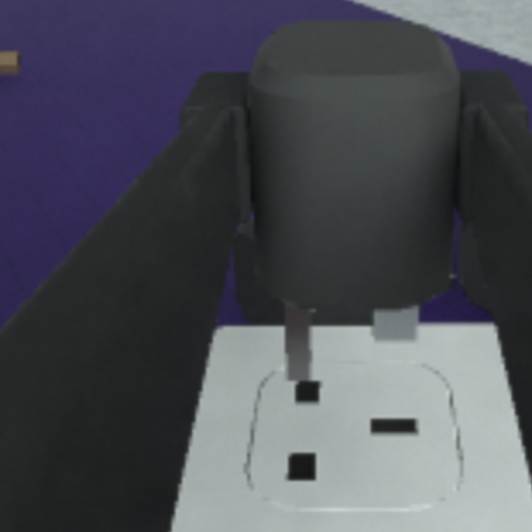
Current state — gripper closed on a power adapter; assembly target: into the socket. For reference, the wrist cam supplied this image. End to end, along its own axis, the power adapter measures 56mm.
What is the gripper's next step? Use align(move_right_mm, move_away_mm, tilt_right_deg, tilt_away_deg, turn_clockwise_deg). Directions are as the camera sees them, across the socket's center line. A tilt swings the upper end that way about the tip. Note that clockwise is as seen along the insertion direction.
align(0.0, -0.4, 0, 0, 0)
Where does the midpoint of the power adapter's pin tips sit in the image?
(354, 337)
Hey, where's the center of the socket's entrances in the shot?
(354, 426)
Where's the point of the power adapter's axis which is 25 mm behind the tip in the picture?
(354, 213)
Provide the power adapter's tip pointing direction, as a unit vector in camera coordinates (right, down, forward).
[0.00, 0.94, 0.34]
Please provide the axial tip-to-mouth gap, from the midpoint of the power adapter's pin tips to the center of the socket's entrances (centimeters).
1.9
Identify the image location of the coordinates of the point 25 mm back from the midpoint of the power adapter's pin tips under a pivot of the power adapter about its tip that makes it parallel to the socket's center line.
(353, 213)
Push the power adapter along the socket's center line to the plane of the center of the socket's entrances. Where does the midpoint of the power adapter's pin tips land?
(354, 425)
